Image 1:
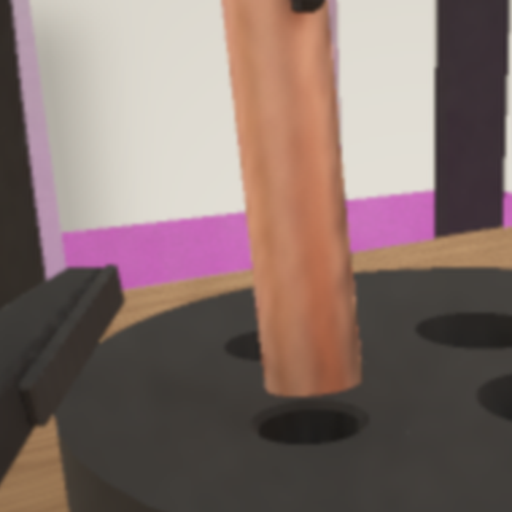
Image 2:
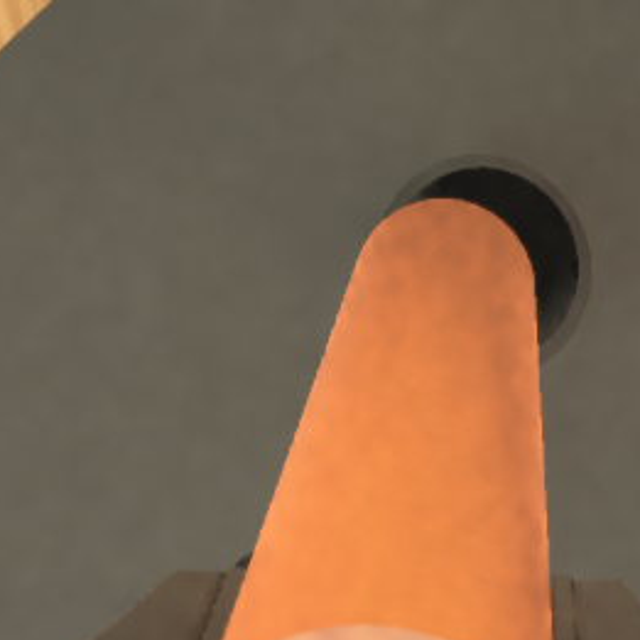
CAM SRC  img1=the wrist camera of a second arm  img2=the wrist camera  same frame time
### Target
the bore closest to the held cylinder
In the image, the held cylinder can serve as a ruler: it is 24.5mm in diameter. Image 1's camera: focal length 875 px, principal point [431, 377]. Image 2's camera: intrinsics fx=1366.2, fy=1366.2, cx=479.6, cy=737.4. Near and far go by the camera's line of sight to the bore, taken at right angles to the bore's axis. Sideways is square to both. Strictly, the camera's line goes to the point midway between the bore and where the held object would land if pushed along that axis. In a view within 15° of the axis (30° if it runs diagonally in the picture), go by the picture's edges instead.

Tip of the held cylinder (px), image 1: [314, 383]
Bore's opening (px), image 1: [310, 420]
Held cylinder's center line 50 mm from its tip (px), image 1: [293, 183]
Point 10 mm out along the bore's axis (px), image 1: [308, 385]
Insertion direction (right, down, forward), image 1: [-0.01, 0.94, 0.33]
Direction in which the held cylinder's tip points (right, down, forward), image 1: [0.07, 0.97, 0.23]
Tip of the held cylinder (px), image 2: [443, 293]
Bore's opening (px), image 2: [481, 272]
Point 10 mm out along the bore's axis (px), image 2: [470, 292]
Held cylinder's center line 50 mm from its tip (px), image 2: [424, 431]
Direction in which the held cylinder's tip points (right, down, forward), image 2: [0.02, -0.56, 0.83]
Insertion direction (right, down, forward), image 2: [0.15, -0.54, 0.82]
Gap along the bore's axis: 11.4 mm
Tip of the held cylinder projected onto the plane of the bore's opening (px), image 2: [458, 271]
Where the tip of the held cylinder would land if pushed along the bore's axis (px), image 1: [316, 424]
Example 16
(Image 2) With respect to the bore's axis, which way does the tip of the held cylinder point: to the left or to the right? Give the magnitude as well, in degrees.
Left, 7 deg
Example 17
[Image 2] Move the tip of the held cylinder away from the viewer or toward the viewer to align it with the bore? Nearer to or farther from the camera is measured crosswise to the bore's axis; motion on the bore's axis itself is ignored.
Toward
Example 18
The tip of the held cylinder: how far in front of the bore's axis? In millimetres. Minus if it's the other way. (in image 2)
-1.8
